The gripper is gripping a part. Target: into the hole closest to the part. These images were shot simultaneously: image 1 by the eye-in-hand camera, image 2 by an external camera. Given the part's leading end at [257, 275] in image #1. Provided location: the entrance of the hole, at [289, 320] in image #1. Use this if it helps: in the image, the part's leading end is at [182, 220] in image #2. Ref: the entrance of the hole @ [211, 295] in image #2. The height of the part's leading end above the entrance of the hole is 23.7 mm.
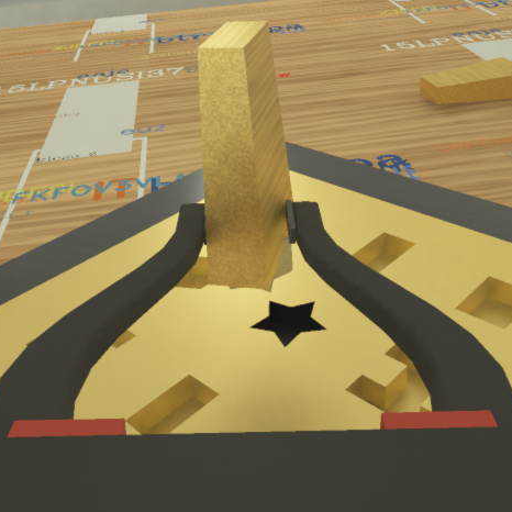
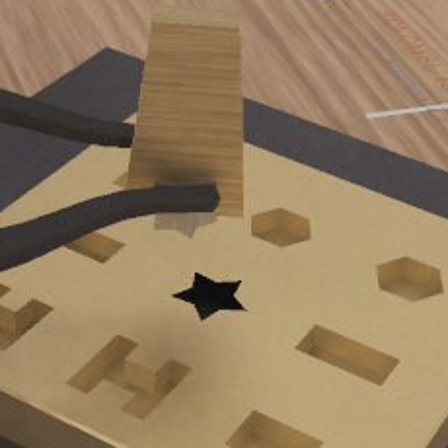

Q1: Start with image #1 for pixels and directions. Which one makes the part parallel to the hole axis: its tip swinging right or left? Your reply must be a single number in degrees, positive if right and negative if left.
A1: 0

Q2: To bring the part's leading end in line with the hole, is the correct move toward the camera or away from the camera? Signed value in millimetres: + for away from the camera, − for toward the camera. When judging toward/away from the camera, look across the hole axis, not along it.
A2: +8.5

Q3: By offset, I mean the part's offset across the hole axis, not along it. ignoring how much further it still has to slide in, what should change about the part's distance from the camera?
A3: make it farther

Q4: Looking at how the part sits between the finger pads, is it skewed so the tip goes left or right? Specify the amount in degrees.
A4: 4° right
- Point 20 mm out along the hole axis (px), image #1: [285, 267]
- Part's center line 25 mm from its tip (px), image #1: [250, 197]
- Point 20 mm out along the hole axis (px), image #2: [215, 243]
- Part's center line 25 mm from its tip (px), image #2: [187, 151]
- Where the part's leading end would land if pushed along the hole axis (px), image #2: [178, 282]
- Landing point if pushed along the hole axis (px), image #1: [263, 340]

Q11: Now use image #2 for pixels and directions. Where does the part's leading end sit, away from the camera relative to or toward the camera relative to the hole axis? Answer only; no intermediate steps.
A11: Away

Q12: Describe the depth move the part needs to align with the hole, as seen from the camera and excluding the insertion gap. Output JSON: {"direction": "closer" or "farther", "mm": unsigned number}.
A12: {"direction": "closer", "mm": 5.5}
